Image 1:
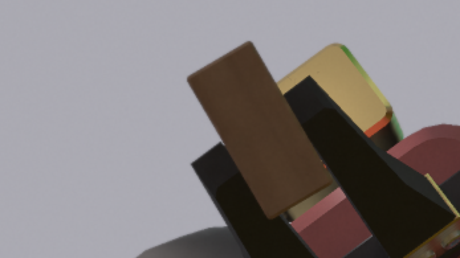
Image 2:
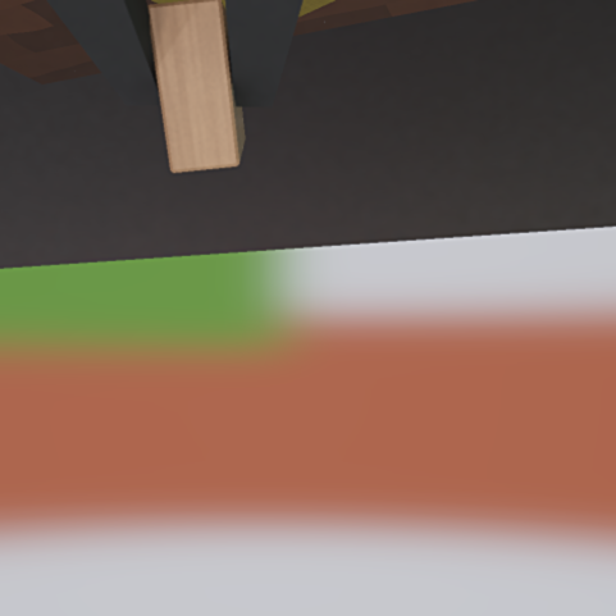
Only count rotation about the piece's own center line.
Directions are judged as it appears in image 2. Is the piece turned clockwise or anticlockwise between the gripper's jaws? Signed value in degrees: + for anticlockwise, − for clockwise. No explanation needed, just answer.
6
